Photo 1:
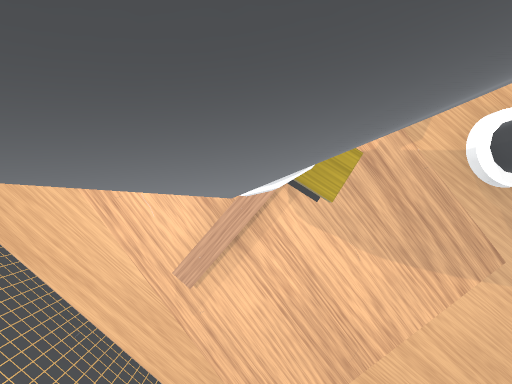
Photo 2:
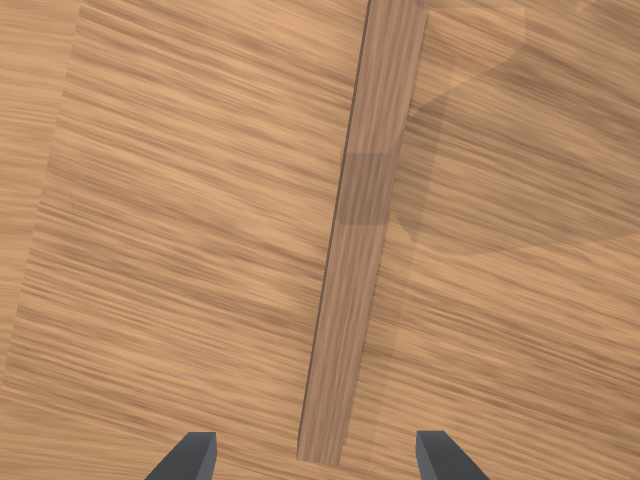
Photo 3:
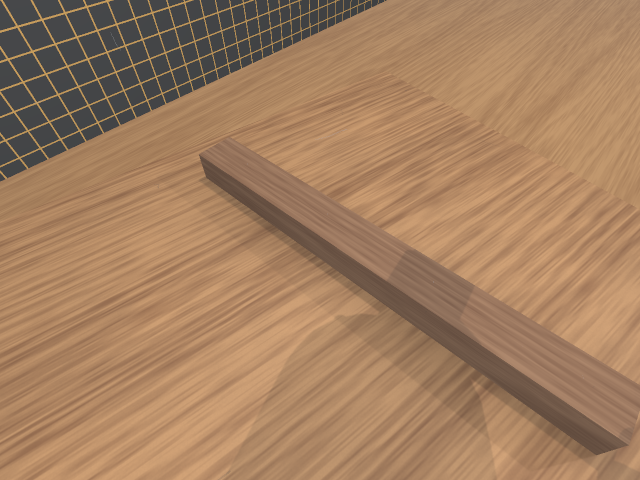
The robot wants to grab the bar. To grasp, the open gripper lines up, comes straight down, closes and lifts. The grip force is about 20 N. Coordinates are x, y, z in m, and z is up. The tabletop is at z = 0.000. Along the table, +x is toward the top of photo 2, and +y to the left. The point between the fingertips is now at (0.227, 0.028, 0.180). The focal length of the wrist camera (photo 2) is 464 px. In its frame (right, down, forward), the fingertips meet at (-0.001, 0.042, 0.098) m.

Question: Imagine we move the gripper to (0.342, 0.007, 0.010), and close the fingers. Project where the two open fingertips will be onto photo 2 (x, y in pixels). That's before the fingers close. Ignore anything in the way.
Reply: (315, 7) and (400, 7)

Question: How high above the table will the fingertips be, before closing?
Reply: 0.010 m

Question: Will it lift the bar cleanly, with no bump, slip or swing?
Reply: No

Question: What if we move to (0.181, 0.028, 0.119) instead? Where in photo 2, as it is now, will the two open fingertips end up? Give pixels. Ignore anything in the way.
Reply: (259, 431) and (375, 430)

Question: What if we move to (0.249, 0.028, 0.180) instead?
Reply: (209, 345) and (422, 345)
